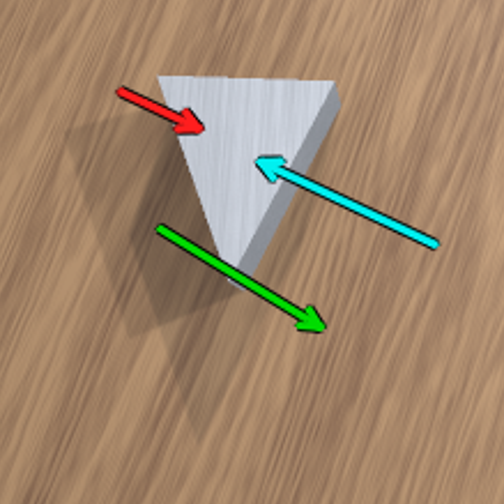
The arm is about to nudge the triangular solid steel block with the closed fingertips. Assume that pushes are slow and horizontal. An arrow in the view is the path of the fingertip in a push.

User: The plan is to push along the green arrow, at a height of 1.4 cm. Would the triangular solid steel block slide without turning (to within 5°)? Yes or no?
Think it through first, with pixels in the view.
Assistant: The push goes from (160, 228) to (320, 327).
In the view, it goes mostly right.
The center of mass is at (247, 154).
The push's line passes below the center of mass.
Pushing right, below the center of mass, turns it counterclockwise.
Answer: No
